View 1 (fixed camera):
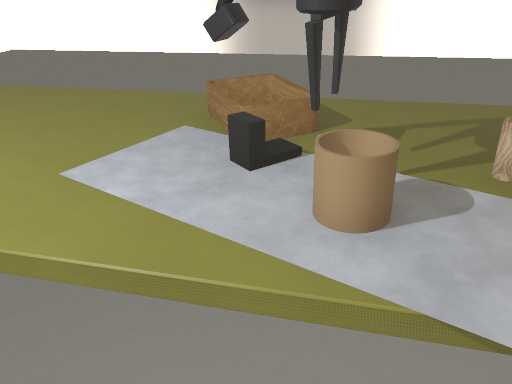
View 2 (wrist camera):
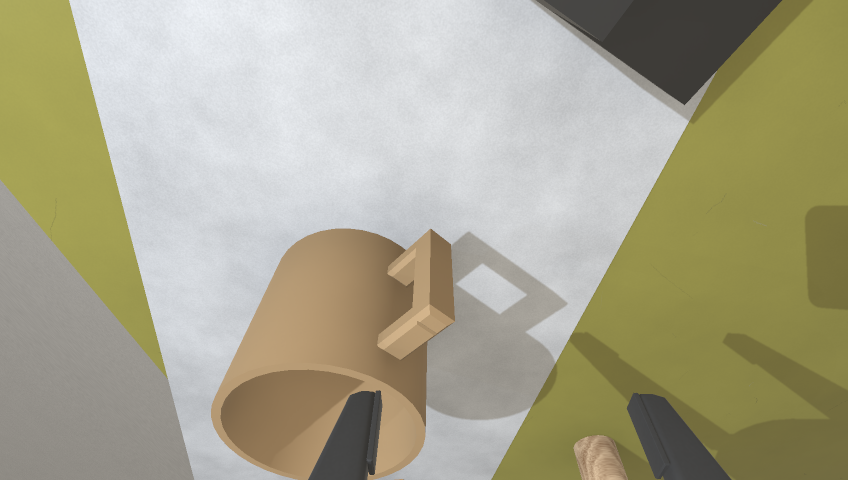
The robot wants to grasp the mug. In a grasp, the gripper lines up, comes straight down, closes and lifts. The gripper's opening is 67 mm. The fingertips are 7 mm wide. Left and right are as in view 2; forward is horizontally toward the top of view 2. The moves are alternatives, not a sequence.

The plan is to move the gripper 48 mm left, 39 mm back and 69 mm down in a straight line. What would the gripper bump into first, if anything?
The mug

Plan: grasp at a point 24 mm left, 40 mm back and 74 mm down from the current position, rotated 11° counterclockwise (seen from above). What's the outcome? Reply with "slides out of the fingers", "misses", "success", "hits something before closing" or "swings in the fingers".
success

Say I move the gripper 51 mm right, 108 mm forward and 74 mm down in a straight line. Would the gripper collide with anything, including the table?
Yes.

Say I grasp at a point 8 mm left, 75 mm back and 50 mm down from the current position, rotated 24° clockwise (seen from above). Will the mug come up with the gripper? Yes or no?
Yes

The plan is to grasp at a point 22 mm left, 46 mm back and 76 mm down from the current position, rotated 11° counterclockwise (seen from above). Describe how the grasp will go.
It's held firmly, and lifts cleanly.

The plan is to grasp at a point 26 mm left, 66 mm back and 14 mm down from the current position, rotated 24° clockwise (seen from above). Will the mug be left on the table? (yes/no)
yes

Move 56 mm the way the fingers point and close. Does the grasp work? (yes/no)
no

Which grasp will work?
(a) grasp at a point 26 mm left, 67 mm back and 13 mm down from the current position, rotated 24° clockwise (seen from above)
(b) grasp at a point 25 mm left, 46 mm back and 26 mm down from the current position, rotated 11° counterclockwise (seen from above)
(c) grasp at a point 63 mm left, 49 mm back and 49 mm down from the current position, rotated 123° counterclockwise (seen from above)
(b)

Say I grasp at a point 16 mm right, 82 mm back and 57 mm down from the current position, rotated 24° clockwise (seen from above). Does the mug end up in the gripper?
No
